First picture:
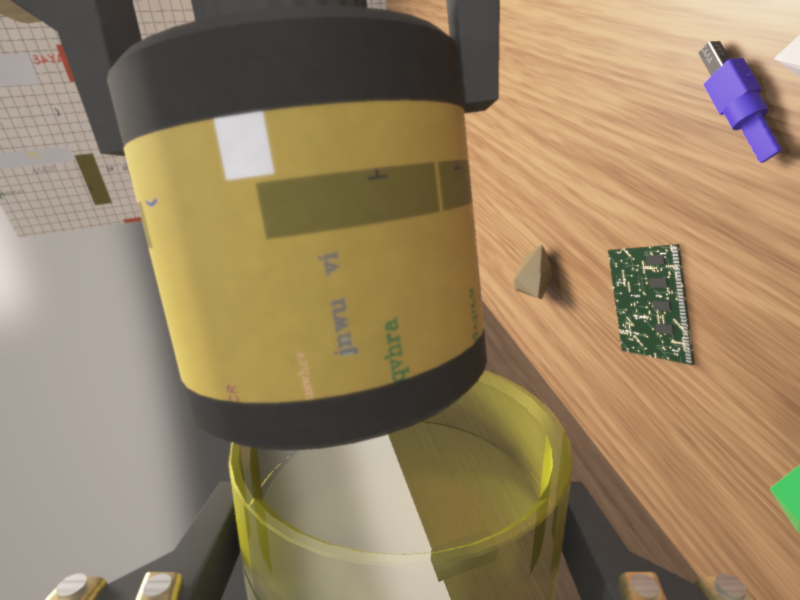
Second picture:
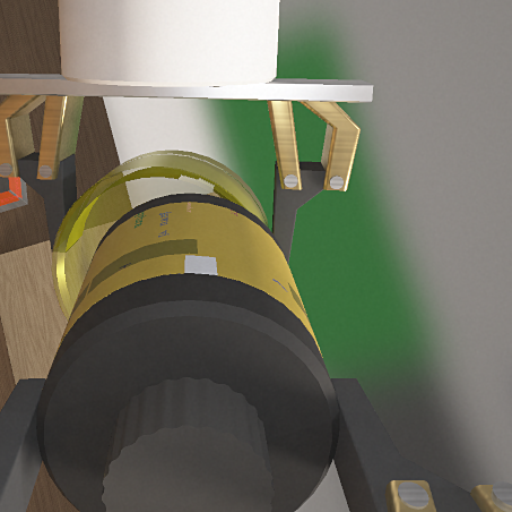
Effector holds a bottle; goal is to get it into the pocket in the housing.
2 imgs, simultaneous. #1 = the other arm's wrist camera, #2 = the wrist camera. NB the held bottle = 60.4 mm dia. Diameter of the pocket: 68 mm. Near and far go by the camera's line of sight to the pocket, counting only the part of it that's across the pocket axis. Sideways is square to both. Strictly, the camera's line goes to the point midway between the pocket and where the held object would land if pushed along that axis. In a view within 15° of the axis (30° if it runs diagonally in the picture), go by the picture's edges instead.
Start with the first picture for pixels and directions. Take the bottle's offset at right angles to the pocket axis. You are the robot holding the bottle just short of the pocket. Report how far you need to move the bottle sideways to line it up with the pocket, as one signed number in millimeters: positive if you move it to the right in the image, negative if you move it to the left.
+12 mm
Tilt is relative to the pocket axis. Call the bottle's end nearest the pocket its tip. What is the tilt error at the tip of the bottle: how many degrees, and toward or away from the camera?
5.6° toward the camera
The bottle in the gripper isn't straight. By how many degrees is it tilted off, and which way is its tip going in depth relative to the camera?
5.6°, tip toward the camera
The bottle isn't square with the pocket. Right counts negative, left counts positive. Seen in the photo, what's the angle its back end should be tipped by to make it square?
-7.0°
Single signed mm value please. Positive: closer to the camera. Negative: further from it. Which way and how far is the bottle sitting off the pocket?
4
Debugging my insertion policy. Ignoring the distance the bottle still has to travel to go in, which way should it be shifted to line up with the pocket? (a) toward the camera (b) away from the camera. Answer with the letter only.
b
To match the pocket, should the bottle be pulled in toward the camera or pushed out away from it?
Pushed out
